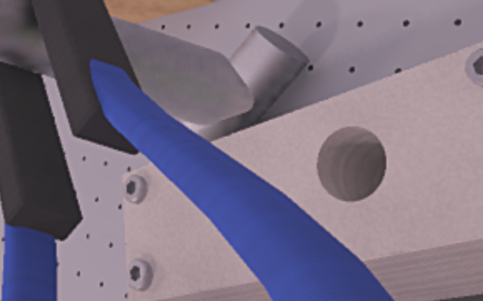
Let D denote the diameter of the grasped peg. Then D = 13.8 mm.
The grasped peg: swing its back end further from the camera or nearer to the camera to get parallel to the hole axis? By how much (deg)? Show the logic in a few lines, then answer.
Leading end at (245, 100)
30 mm back along its center line: (99, 52)
If it were straight, that would be at (109, 42)
The difference has a component of 6.6 px further from the camera
At about 3.37 px/mm, that's 6.6 / 3.37 = 2.0 mm
Its back end leans asin(2.0 / 30) = 4° that way, so its leading end points nearer to the camera
Answer: 4 deg nearer
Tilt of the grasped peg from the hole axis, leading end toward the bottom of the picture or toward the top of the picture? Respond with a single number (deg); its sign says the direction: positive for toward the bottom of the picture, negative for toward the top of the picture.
-4
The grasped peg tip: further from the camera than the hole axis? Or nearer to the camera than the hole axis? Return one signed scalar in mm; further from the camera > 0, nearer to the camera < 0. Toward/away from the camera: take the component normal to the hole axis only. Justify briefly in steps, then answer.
Leading end at (245, 100), hole at (350, 163)
Gap along the axis ≈ 22.8 mm
Pushed straight in, it lands at (342, 142)
Its miss has a component of 15.1 px further from the camera
Scale that way ≈ 4.88 px/mm
Offset = 15.1 / 4.88 = 3.1 mm
Answer: 3.1
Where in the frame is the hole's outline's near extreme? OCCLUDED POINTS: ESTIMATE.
(383, 177)
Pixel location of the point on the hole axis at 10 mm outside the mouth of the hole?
(307, 145)
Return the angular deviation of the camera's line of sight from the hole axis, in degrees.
42
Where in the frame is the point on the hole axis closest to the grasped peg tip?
(251, 121)
